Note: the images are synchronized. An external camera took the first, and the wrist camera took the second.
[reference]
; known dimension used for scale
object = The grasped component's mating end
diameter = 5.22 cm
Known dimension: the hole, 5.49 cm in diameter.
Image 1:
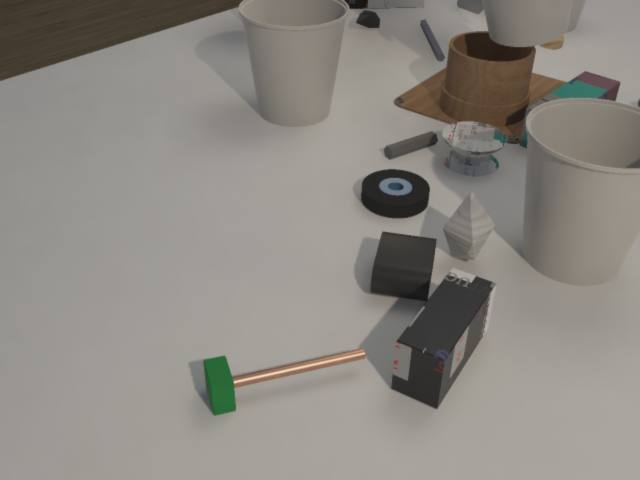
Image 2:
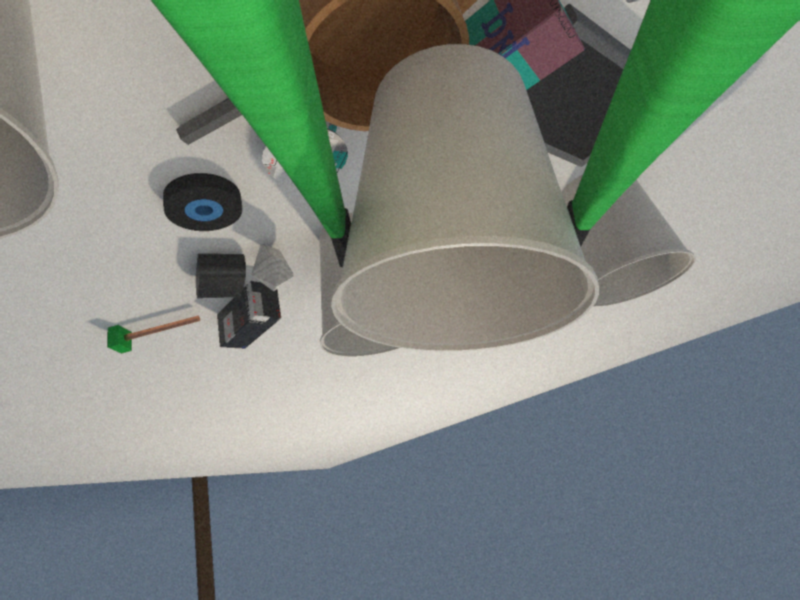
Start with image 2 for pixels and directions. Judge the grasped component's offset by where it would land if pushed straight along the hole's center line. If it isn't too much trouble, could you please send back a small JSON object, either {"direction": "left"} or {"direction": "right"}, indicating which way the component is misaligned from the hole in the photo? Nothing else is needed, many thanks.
{"direction": "right"}

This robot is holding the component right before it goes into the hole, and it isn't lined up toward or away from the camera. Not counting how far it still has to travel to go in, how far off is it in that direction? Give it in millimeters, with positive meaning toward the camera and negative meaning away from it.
-14.1 mm

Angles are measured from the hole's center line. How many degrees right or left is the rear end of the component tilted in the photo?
11° left.

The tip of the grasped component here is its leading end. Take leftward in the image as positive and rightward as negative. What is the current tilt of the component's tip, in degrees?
-11°

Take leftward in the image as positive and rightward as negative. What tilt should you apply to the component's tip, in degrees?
11°
